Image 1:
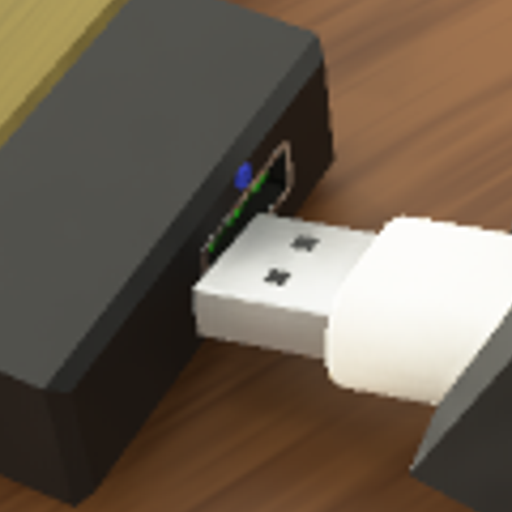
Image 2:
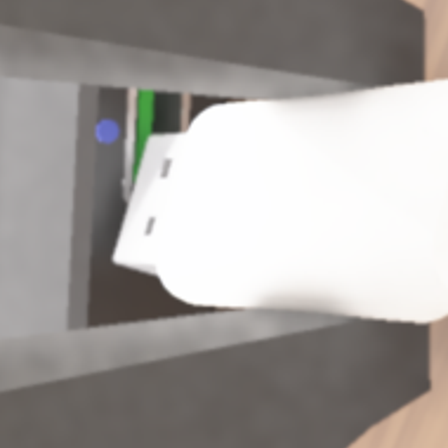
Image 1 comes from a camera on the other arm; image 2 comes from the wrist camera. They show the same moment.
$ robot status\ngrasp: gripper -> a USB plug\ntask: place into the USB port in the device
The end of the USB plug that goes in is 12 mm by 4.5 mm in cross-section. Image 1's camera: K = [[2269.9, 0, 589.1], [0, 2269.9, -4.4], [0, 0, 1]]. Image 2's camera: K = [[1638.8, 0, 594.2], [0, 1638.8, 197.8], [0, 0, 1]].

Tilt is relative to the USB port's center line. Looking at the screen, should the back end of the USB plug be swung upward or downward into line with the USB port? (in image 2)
downward
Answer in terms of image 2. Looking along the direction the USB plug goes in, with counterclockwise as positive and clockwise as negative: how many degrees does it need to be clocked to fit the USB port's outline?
17.9°
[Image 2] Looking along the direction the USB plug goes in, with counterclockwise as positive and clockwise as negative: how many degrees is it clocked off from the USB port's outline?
-17.9°
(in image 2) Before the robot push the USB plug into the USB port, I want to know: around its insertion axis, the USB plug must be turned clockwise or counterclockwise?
Counterclockwise
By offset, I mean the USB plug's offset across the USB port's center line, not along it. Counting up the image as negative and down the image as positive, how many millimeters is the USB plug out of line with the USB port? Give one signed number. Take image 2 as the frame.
+6.7 mm
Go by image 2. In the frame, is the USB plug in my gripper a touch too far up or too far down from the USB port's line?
down
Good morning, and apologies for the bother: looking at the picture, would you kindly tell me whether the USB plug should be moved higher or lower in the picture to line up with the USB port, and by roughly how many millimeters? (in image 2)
Higher, by 6.7 mm
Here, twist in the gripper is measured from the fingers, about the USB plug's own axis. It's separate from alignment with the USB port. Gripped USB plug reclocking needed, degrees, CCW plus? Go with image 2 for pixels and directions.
+17.9°
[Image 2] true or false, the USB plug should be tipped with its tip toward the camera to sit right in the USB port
true
